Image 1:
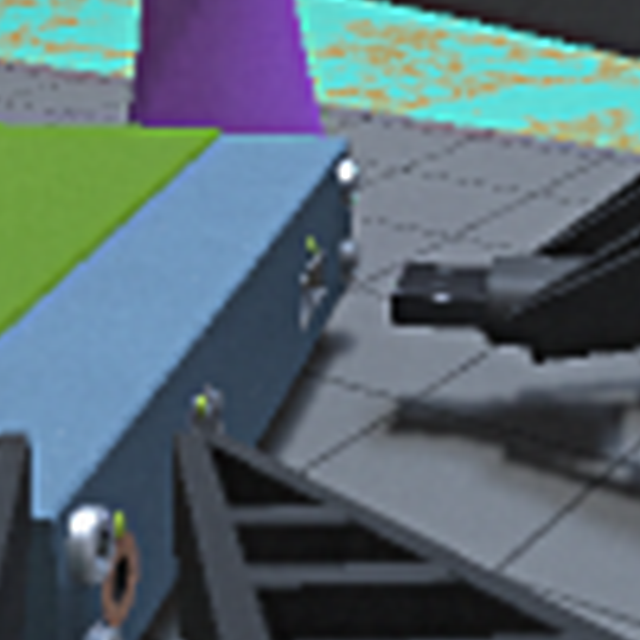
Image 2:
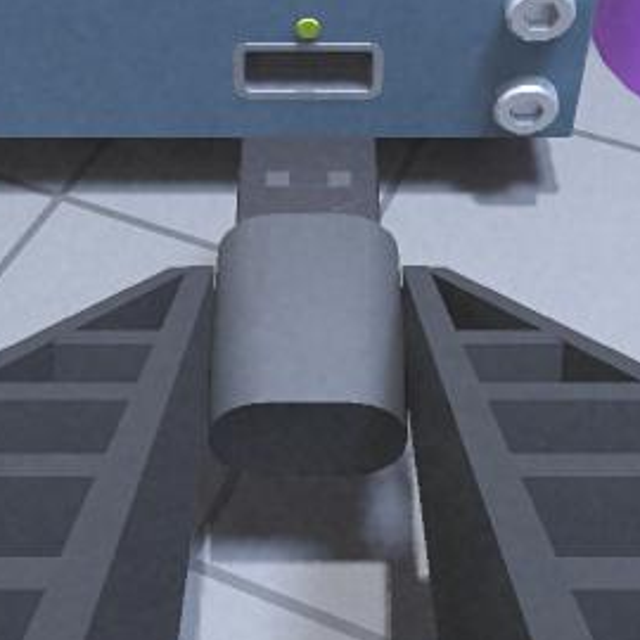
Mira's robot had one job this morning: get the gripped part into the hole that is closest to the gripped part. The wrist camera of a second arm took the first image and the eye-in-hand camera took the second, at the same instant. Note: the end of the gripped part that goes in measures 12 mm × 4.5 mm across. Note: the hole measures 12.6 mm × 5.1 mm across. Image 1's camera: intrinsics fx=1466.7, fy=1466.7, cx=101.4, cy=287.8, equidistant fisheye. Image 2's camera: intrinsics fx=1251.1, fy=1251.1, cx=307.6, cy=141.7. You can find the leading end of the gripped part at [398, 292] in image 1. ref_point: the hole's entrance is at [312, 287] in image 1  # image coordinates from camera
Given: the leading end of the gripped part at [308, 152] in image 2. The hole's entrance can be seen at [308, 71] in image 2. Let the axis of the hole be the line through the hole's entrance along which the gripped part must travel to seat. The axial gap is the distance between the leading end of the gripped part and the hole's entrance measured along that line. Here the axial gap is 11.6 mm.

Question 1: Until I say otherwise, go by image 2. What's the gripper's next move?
It's lined up and straight, so slide it straight in.
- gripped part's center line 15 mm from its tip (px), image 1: [512, 300]
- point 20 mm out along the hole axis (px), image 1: [462, 297]
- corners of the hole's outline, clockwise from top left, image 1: [322, 253], [322, 288], [301, 322], [300, 285]
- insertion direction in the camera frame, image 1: [-0.93, -0.06, 0.35]
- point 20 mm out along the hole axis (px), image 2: [308, 220]
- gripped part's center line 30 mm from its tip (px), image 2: [307, 435]
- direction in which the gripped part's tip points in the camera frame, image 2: [0.00, -0.67, 0.74]
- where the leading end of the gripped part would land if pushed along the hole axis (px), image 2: [308, 71]
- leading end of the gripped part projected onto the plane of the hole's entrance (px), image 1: [312, 287]
